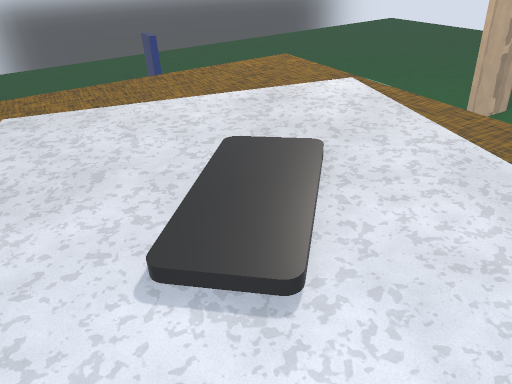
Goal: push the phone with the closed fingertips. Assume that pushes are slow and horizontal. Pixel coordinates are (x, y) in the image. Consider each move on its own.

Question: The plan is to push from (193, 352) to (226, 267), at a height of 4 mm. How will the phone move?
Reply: It slides along with almost no turn.

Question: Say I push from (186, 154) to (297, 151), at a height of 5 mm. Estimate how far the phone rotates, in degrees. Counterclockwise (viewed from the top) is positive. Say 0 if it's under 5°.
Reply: -34

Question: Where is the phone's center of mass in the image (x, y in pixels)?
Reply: (253, 194)

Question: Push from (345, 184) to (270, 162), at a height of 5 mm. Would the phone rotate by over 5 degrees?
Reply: Yes.

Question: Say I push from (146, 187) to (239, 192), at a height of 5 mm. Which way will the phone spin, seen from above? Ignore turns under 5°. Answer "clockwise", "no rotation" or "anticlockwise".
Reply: no rotation

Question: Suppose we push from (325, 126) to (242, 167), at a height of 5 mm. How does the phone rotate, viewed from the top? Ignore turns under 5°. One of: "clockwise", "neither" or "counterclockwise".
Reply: counterclockwise

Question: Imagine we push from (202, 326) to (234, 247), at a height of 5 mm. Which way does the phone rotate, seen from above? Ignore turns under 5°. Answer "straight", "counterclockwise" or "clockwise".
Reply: straight

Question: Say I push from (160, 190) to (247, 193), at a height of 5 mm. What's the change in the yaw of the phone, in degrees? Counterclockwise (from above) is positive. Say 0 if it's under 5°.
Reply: 0

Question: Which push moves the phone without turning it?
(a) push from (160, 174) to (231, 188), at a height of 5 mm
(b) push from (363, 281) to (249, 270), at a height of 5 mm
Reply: (a)
